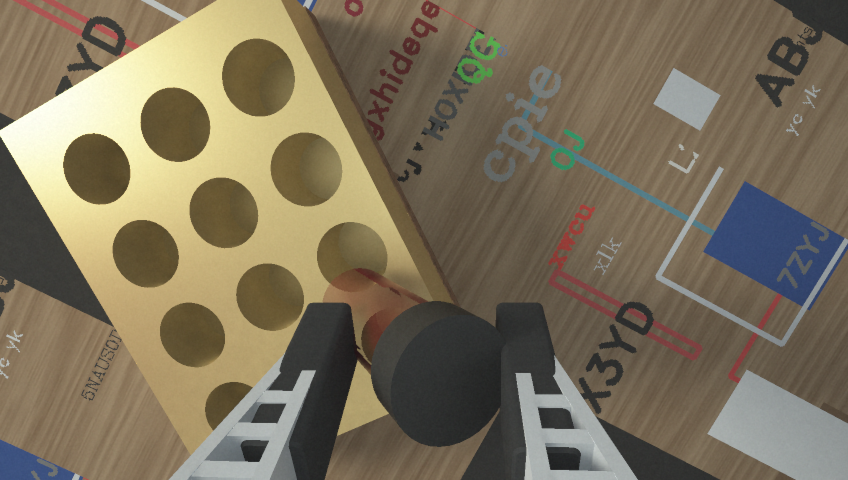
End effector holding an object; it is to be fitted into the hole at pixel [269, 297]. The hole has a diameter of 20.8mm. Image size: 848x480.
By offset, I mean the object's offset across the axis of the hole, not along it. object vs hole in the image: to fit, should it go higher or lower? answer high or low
low
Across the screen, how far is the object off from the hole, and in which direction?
27.5 mm to the right
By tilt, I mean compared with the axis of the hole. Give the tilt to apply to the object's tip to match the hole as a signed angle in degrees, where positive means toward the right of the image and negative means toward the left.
+30°
